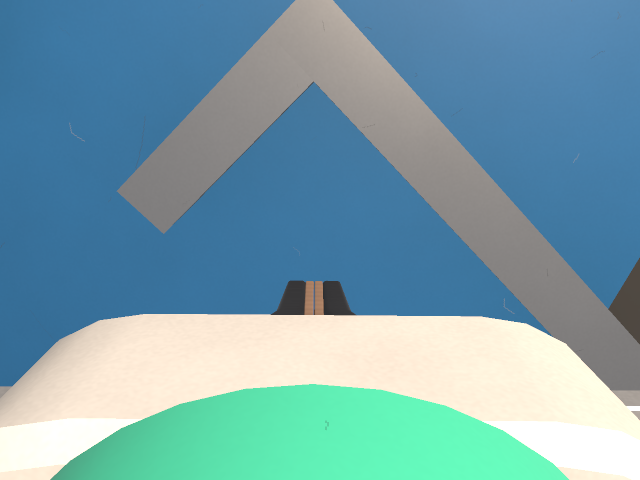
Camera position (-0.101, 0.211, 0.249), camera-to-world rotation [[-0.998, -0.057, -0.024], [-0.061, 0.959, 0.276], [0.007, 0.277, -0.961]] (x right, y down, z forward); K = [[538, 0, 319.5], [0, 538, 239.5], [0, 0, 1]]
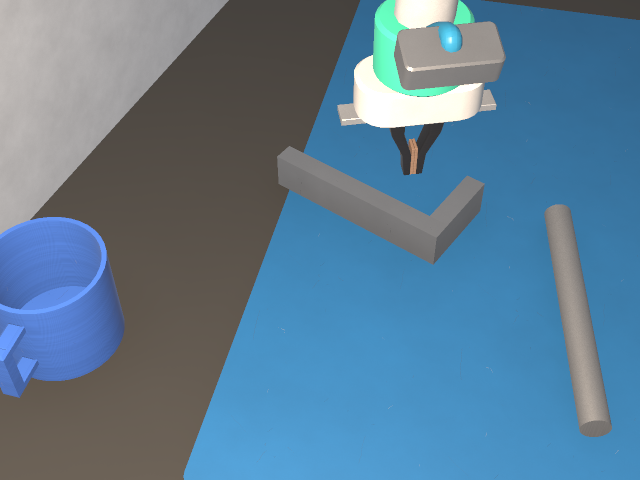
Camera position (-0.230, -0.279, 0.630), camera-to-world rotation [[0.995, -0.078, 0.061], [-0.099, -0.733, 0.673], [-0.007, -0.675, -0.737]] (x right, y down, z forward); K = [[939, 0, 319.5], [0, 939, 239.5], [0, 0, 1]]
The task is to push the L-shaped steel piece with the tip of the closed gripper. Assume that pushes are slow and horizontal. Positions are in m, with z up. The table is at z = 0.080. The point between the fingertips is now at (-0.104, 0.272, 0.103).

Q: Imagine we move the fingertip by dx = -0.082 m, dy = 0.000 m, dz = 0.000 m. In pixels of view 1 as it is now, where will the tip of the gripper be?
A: (589, 315)

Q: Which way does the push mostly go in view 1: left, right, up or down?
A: right

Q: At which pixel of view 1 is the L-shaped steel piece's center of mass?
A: (410, 193)

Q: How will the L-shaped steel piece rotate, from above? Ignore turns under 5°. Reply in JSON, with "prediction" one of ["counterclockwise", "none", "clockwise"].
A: {"prediction": "counterclockwise"}

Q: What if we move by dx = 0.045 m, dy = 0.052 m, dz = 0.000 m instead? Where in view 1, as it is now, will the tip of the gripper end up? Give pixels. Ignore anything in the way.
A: (162, 445)

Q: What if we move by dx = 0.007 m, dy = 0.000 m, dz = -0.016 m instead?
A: (290, 280)

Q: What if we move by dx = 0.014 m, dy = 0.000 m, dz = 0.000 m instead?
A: (265, 298)

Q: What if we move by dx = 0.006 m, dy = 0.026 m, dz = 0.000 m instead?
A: (289, 378)
